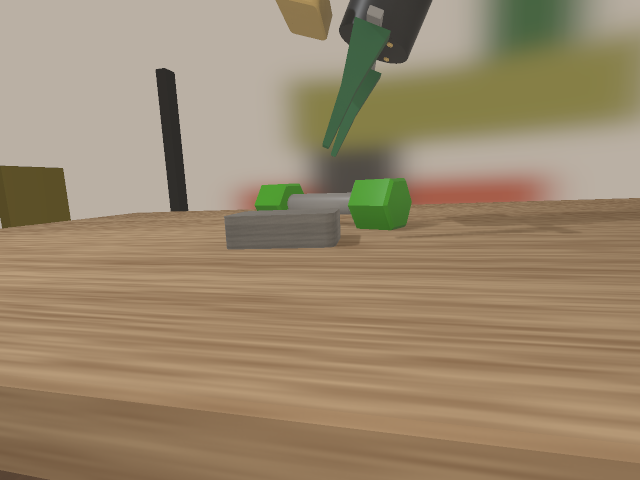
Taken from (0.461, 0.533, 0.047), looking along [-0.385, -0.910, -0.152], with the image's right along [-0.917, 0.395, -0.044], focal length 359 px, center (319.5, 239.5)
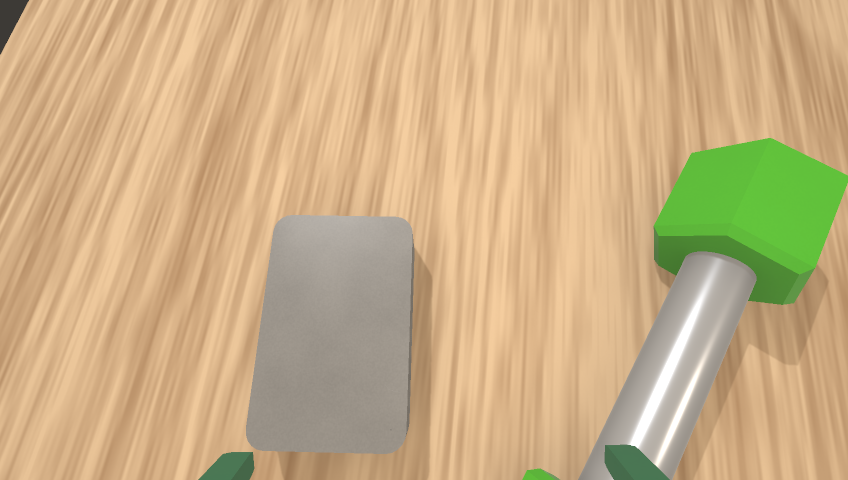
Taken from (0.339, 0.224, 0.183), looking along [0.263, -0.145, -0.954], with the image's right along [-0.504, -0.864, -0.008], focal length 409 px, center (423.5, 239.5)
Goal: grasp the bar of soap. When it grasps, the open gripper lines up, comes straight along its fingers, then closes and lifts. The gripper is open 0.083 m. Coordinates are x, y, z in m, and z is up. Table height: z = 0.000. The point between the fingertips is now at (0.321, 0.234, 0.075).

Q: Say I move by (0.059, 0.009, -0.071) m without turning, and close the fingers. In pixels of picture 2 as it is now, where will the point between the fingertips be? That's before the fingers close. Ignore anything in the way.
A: (342, 305)

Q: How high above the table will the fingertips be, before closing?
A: 0.004 m

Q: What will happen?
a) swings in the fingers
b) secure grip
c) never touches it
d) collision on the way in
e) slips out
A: b

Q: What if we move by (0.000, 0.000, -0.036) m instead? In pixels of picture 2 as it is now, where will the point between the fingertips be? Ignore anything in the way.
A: (428, 434)

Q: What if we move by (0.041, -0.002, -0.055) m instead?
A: (380, 325)

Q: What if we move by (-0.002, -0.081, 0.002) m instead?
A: (703, 291)

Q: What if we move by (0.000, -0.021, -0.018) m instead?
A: (492, 402)

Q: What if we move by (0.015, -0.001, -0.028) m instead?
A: (408, 390)
